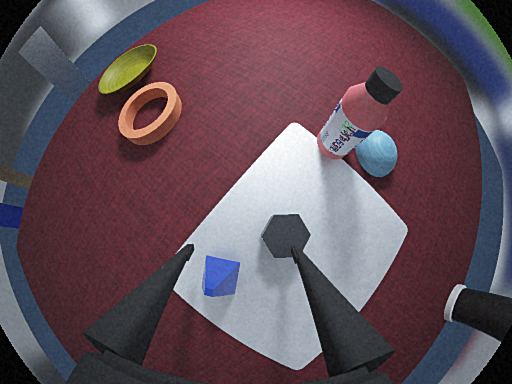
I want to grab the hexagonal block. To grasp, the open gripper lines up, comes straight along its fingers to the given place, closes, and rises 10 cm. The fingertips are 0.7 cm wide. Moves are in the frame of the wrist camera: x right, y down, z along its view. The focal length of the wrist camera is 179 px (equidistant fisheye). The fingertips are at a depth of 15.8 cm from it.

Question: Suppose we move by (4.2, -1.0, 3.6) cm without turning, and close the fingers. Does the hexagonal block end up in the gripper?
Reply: Yes.

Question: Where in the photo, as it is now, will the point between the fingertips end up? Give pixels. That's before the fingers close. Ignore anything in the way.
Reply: (282, 230)

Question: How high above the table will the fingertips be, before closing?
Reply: 0.8 cm

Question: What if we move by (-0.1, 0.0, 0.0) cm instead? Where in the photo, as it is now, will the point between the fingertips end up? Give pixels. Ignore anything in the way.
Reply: (241, 249)

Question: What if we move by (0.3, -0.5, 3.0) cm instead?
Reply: (246, 236)
